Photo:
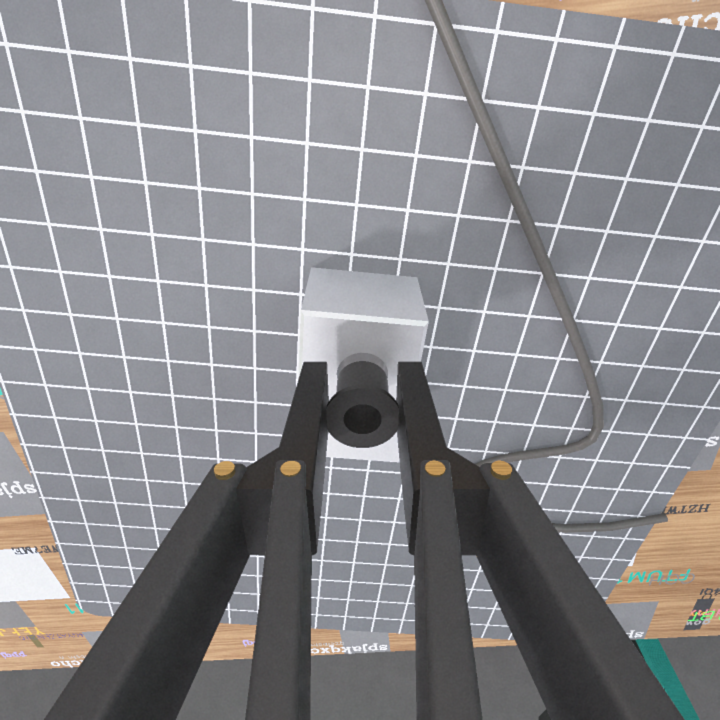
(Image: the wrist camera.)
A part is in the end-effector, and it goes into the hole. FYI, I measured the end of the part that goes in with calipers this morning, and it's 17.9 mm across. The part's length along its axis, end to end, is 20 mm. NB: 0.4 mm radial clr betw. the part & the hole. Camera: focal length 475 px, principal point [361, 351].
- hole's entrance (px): [362, 374]
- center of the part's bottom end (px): [362, 382]
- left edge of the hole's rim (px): [336, 374]
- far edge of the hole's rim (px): [362, 395]
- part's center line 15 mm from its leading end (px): [362, 408]
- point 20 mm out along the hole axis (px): [362, 409]
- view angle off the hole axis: 34.0°
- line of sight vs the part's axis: 34.9°
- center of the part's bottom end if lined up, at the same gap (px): [362, 382]
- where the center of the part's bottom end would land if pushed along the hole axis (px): [362, 374]
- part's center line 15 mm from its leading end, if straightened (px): [362, 408]
